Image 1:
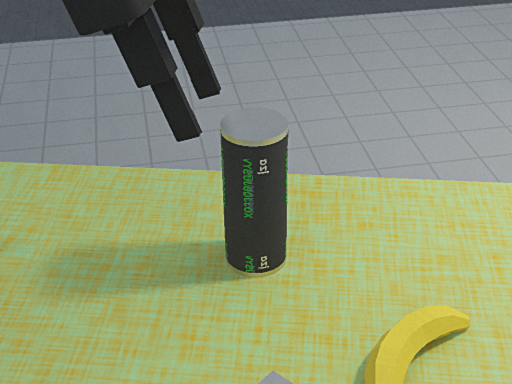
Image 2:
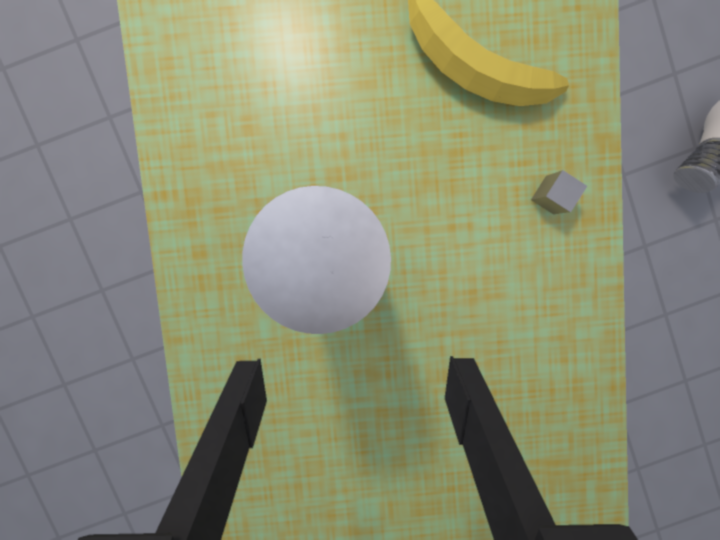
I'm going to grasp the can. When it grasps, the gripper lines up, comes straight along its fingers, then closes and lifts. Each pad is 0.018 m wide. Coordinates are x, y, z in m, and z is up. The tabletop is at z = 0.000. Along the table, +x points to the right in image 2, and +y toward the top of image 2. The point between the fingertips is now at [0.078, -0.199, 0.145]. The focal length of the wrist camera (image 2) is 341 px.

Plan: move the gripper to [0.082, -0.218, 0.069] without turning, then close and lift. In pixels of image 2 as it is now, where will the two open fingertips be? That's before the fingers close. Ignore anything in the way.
[306, 356] and [415, 355]

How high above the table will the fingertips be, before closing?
0.069 m

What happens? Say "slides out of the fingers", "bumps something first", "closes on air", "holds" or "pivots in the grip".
closes on air

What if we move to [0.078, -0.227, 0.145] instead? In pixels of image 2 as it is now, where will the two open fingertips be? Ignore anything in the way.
[266, 457] and [445, 454]

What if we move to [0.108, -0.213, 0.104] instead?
[353, 371] and [486, 369]
